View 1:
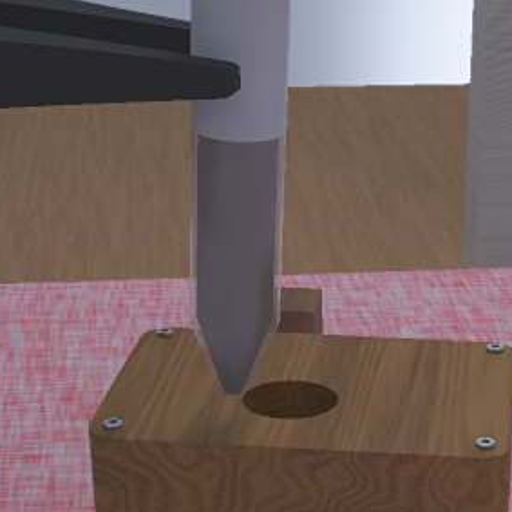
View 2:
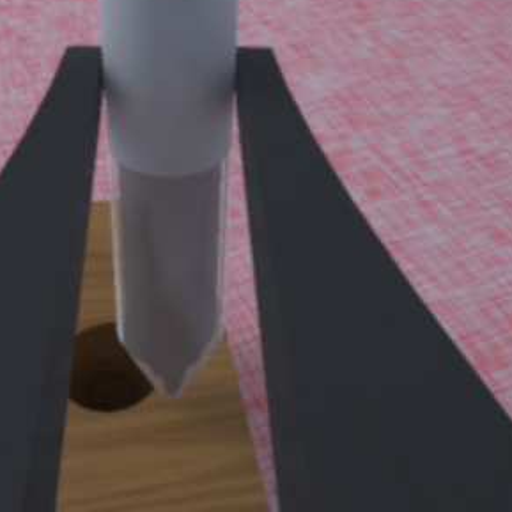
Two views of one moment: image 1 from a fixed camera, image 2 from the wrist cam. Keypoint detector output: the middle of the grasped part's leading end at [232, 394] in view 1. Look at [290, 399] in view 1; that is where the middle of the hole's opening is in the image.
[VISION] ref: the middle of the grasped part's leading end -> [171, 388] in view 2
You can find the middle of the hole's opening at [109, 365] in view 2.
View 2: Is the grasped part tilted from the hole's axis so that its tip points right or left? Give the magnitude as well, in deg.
0 degrees

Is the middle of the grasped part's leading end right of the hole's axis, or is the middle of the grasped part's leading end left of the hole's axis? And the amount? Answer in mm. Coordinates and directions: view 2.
Right, 11.8 mm

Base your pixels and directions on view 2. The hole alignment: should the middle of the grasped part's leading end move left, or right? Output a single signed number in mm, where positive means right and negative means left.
-11.8

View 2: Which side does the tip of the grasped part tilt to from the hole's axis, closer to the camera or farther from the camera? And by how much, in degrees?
Closer, 3 degrees

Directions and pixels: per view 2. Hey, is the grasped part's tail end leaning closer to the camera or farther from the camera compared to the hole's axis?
Farther

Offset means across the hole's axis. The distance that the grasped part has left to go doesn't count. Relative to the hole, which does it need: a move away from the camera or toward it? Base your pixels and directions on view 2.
away

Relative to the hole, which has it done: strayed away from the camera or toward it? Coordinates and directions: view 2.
toward
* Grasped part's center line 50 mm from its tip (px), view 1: [237, 161]
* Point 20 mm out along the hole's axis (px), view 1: [288, 312]
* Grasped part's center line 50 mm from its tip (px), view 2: [170, 174]
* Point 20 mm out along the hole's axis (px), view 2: [105, 296]
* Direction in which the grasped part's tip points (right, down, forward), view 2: [0.00, 0.86, 0.50]
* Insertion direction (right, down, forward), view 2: [-0.01, 0.84, 0.55]
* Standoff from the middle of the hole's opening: 5.2 mm
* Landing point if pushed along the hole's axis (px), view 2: [171, 405]
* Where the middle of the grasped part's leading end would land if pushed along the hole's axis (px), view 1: [233, 417]
